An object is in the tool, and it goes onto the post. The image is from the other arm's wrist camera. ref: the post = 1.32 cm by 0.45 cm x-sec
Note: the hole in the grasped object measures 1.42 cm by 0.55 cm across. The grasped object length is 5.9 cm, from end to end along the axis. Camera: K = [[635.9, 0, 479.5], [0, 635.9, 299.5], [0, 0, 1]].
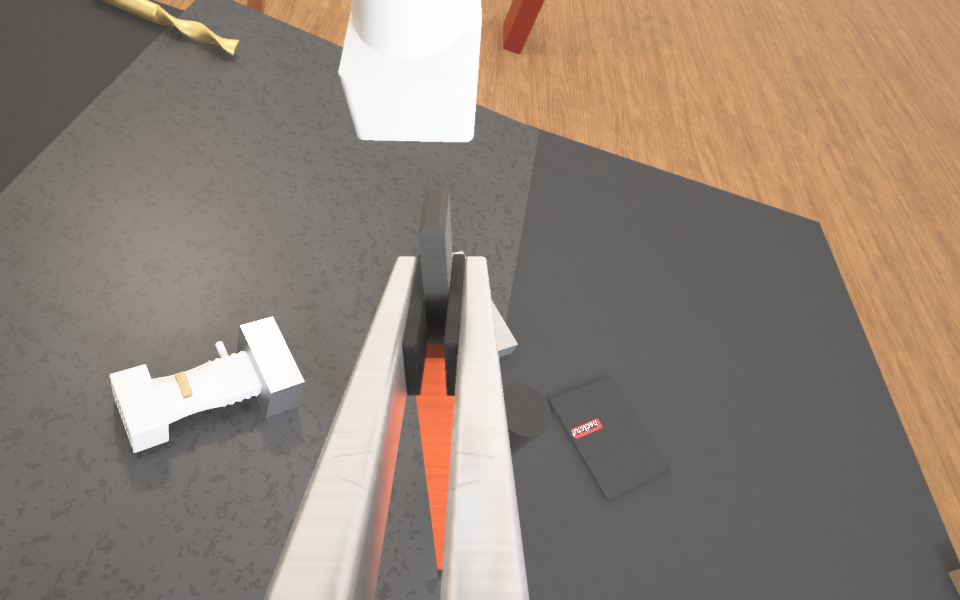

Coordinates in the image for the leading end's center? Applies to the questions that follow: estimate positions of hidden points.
(422, 75)
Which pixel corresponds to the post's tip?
(433, 207)
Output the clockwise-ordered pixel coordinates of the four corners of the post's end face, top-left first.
(429, 189), (442, 189), (438, 225), (424, 225)
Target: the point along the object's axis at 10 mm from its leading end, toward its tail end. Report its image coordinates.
(414, 17)
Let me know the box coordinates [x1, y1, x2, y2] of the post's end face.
[424, 189, 442, 225]
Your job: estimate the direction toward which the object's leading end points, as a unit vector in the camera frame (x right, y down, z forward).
[0.03, 0.45, 0.89]
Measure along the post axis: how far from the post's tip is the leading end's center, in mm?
24 mm
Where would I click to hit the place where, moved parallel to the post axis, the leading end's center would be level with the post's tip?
(432, 212)
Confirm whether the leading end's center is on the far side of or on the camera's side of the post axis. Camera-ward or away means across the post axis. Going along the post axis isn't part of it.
Camera's side
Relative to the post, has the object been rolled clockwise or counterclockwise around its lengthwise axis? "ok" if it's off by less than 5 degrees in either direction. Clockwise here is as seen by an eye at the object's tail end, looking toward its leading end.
ok
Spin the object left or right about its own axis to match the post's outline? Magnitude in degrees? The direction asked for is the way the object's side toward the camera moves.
2 degrees right
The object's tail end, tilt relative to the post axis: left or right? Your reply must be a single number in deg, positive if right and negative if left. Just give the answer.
-3
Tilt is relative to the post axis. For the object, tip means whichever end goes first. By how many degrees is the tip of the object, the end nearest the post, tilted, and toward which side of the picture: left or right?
3° to the right
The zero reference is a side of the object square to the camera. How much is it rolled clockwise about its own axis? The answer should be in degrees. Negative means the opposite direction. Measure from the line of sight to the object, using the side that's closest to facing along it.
11
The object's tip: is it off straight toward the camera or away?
Away, by 21°.
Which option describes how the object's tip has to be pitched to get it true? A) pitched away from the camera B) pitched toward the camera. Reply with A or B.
B
